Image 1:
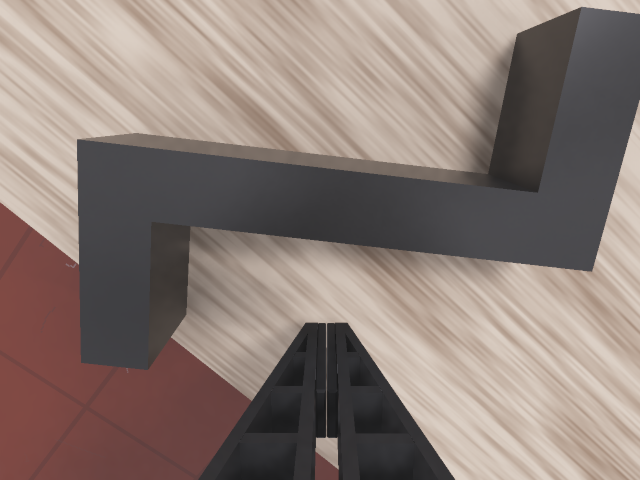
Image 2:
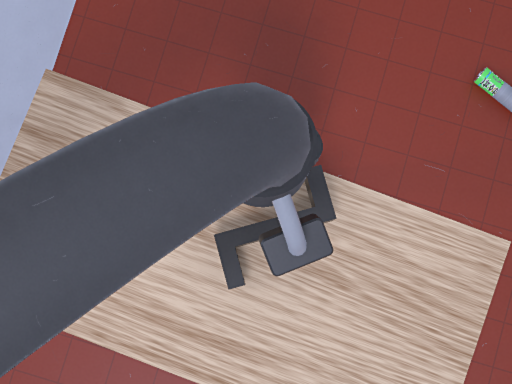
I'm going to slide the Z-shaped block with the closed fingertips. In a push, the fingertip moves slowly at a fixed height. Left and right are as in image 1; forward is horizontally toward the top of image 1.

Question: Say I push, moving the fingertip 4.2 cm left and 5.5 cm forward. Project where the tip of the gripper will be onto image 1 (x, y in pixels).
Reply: (165, 149)

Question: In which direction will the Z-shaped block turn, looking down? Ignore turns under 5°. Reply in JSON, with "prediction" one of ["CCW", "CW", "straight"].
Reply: {"prediction": "CW"}

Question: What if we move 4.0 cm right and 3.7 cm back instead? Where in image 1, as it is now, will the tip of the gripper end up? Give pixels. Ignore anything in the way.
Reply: (455, 451)

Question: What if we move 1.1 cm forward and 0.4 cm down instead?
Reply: (326, 302)

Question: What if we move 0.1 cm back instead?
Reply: (326, 343)
